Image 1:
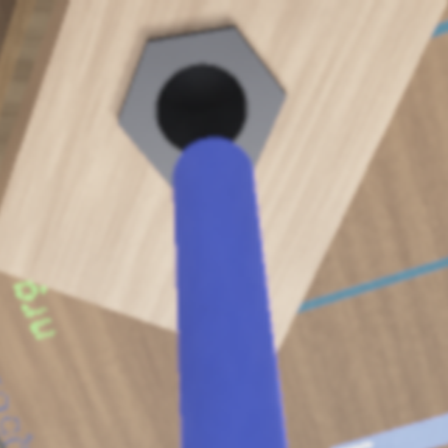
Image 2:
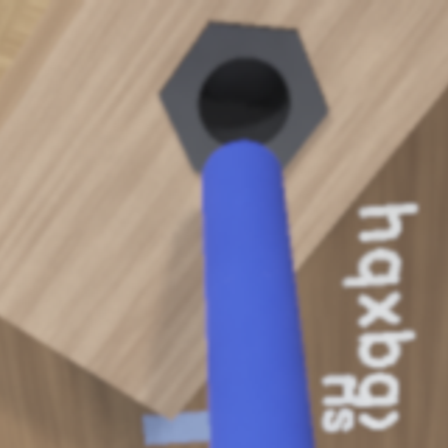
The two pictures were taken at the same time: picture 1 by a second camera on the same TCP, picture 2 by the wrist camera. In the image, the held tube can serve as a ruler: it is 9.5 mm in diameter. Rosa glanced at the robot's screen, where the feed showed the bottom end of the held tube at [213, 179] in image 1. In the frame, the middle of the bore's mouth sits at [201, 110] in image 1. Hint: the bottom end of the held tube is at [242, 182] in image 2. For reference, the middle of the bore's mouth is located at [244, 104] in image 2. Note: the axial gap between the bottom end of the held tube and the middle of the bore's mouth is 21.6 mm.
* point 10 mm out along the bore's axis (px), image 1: [203, 143]
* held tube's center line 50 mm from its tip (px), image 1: [230, 407]
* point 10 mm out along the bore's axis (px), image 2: [247, 137]
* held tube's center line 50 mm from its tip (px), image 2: [259, 413]
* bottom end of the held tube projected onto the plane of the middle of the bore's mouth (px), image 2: [236, 108]
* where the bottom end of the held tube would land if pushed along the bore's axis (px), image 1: [207, 105]

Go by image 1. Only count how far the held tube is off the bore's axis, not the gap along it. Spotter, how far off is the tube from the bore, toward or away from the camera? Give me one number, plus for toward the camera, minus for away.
+0.6 mm

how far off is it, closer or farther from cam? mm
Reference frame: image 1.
closer, 0.6 mm

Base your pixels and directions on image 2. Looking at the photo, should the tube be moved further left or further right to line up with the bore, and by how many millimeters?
Further right, 1.0 mm

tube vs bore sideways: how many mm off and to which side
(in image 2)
1.0 mm, left
